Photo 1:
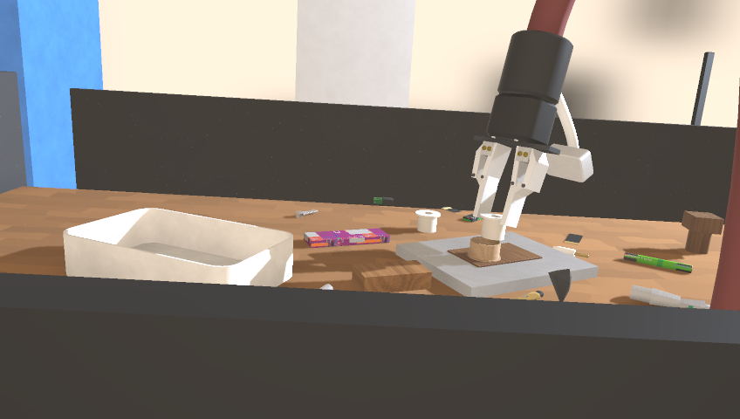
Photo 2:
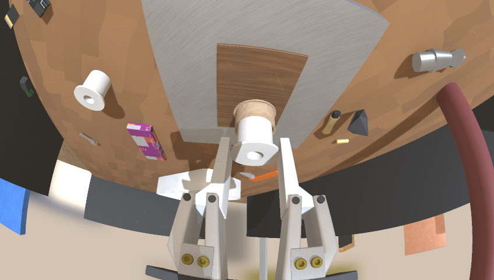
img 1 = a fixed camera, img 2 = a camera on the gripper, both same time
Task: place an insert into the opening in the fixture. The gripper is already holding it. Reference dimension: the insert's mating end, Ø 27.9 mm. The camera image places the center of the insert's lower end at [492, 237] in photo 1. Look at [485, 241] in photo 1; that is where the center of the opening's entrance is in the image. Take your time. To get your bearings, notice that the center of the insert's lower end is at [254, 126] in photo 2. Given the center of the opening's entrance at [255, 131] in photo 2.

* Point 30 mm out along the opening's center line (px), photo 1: [488, 217]
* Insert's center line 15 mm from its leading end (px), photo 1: [494, 225]
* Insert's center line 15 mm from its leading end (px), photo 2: [254, 142]
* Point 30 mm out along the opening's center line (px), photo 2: [255, 163]
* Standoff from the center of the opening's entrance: 2.8 mm
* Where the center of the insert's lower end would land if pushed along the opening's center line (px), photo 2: [254, 124]
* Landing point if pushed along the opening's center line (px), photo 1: [491, 239]

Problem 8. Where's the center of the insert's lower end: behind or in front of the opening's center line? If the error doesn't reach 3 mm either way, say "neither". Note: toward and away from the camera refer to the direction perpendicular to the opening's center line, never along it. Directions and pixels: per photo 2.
In front

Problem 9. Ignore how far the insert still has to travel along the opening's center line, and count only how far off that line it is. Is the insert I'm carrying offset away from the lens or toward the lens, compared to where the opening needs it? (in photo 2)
It's offset toward the lens.

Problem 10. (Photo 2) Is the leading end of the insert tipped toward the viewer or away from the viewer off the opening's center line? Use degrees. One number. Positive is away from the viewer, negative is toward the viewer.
5

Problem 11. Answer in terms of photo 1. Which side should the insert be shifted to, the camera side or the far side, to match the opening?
The camera side, 9.3 mm.

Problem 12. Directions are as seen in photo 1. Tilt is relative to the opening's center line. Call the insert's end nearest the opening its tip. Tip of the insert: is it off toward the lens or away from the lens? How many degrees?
Toward the lens, 4°

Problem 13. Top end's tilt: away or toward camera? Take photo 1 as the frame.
away
